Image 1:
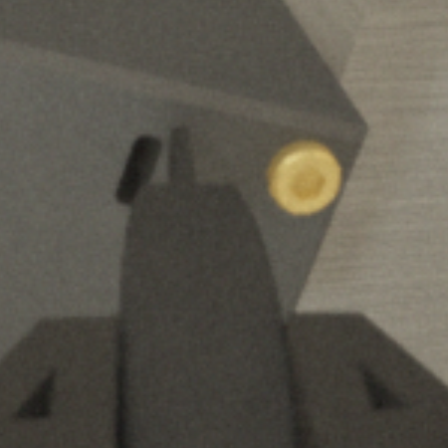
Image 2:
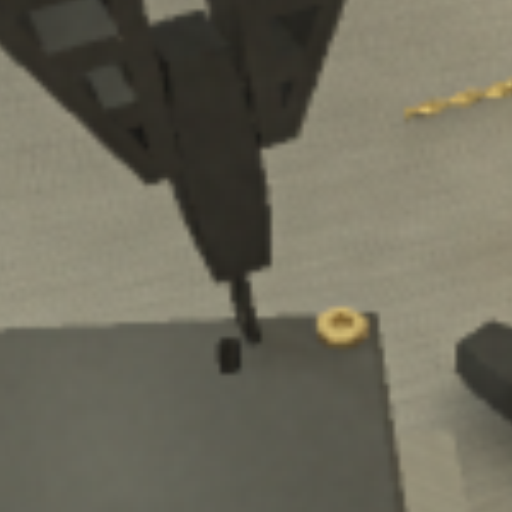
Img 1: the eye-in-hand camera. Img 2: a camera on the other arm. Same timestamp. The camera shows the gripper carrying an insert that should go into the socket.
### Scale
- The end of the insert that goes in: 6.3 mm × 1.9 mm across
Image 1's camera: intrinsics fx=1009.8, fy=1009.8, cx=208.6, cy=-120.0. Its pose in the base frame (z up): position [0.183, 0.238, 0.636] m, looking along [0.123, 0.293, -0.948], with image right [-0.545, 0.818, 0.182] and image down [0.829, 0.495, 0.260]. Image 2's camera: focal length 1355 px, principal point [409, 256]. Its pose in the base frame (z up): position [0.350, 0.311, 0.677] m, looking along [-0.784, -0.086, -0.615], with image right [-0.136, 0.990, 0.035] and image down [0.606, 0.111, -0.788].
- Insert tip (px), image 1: [179, 157]
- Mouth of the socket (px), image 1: [138, 171]
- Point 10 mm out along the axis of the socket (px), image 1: [152, 236]
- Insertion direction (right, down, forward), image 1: [-0.18, -0.26, 0.95]
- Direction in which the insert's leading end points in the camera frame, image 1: [-0.07, -0.22, 0.97]
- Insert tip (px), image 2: [248, 331]
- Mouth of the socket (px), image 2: [229, 355]
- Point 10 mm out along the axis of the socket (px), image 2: [225, 297]
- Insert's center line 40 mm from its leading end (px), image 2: [193, 76]
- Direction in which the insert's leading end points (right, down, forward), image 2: [0.09, 0.78, 0.62]
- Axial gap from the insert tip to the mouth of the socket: 1.5 mm
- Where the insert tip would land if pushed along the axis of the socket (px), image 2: [249, 339]
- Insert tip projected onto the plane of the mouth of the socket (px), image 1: [176, 148]
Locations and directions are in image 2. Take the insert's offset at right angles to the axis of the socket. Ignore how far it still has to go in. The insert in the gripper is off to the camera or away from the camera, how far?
Away from the camera, 2.9 mm.
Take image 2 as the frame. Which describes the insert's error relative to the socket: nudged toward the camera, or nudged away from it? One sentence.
It's nudged away from the camera.
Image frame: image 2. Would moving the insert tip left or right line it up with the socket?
Left
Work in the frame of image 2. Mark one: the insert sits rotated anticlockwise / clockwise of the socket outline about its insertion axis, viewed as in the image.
anticlockwise
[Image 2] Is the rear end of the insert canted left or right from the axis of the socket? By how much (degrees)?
Left, 7°
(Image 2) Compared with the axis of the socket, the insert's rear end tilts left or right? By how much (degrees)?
Left, 7°
